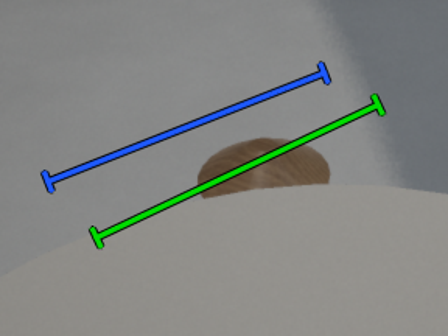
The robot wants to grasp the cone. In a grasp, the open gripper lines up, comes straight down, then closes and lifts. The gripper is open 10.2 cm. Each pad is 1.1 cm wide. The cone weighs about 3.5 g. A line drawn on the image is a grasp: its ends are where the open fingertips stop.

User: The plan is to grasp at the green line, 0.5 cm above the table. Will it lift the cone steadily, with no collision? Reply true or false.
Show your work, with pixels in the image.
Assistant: Open fingertips: [96, 237] and [378, 104]
Way in: clear.
The fingers overlap it by 0.6 cm from their tips.
They meet a corner or a slope.
That's too steep for friction to hold.
Answer: false
